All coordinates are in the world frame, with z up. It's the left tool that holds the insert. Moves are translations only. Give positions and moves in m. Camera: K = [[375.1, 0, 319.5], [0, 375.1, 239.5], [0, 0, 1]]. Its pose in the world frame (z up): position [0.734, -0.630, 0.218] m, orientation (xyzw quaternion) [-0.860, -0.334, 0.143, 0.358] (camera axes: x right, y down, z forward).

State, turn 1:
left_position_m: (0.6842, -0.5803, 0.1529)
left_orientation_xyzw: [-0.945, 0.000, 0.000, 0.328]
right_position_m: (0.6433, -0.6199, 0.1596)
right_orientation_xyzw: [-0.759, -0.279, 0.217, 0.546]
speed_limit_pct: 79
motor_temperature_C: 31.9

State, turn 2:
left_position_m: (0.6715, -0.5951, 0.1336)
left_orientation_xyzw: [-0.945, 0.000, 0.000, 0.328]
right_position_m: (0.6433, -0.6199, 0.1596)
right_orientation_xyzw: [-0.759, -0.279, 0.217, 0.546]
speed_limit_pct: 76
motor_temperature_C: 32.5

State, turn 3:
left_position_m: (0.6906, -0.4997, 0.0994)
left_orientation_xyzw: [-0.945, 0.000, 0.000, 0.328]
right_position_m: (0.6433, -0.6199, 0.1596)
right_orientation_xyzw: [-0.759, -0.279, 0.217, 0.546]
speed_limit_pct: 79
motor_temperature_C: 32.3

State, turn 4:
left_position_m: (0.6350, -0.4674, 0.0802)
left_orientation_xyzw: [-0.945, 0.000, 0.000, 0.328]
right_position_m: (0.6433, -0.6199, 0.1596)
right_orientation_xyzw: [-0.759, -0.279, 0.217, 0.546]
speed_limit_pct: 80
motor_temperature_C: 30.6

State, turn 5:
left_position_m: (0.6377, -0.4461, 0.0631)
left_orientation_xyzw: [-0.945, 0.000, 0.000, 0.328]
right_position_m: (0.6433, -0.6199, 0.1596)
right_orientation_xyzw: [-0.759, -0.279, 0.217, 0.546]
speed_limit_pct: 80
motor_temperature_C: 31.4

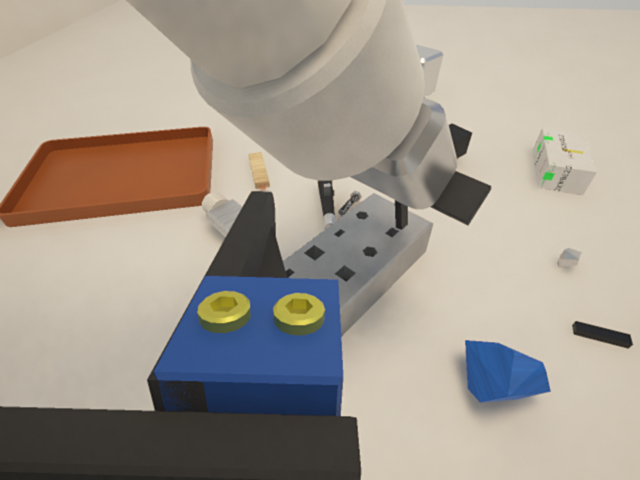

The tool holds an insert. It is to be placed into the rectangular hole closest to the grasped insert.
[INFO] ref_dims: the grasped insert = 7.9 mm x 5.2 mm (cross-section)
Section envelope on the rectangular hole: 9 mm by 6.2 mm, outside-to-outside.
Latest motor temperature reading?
31.4 C
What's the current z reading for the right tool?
0.1596 m
